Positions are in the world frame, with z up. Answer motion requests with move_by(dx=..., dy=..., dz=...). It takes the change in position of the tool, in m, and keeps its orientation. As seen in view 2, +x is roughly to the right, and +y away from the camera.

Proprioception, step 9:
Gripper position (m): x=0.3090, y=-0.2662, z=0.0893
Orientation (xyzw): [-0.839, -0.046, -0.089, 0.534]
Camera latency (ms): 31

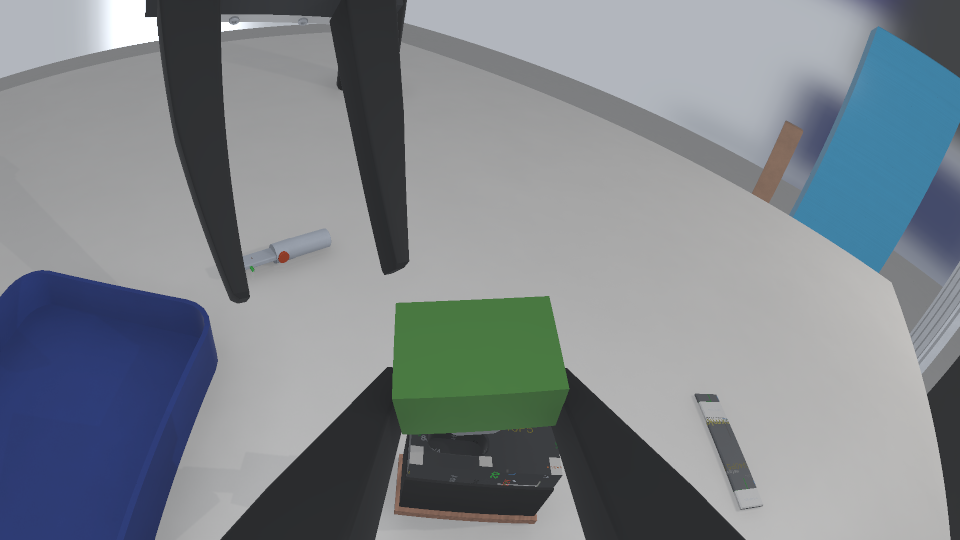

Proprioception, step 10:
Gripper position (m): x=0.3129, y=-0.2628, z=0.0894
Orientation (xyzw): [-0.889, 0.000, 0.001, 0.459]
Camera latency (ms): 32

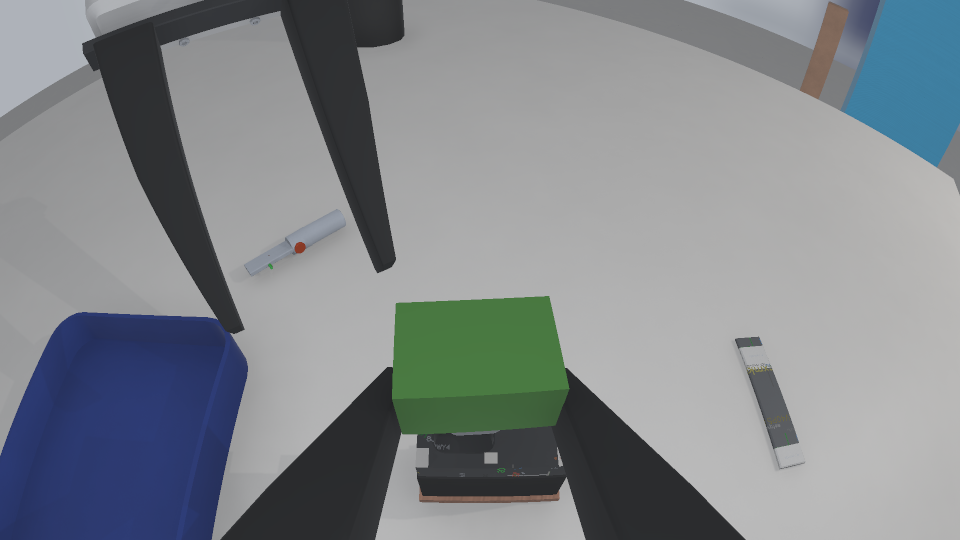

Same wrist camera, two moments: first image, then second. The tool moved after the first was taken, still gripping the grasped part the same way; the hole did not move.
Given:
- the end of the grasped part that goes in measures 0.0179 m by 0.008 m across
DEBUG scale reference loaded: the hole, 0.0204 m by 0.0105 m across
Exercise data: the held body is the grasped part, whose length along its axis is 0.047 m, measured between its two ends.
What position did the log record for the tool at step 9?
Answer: x=0.3090, y=-0.2662, z=0.0893
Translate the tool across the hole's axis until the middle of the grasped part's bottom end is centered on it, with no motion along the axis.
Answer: move_by(dx=-0.0038, dy=-0.0012, dz=0.0000)
